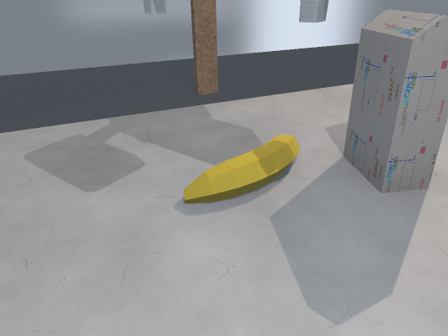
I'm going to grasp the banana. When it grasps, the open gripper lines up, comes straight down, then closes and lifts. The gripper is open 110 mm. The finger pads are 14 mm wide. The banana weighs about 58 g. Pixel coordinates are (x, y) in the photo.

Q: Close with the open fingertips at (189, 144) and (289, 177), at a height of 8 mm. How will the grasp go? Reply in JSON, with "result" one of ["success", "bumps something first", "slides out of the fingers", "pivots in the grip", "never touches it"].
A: {"result": "success"}
